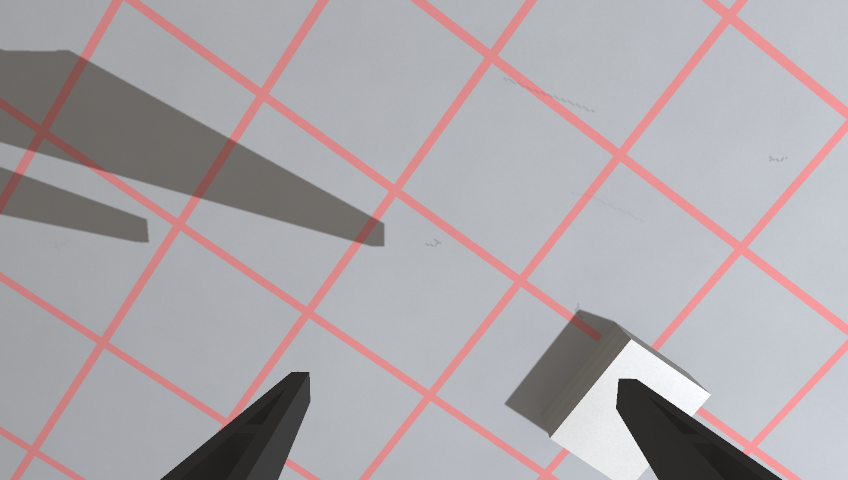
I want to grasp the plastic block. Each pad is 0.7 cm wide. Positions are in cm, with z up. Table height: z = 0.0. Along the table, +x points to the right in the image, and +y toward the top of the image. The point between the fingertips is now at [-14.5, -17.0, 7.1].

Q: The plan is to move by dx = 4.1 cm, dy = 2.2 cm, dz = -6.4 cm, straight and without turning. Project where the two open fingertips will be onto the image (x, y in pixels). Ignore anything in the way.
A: [478, 235] and [685, 238]

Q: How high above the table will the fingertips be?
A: 0.7 cm

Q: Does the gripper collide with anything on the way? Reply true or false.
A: false

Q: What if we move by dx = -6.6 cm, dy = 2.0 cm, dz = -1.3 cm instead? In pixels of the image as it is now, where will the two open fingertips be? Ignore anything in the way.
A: [42, 280] and [324, 285]

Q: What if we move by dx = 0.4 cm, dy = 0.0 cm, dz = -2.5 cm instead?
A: [347, 343] and [602, 348]

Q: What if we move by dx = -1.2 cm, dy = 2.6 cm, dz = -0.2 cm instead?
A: [249, 271] and [563, 277]

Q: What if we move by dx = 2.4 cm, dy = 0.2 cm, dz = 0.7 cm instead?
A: [416, 393] and [745, 400]

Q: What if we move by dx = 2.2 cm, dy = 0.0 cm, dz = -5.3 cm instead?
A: [417, 310] and [631, 314]

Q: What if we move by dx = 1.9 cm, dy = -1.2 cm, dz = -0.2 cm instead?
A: [397, 430] and [695, 437]

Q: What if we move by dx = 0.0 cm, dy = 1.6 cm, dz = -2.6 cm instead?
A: [329, 283] and [588, 288]
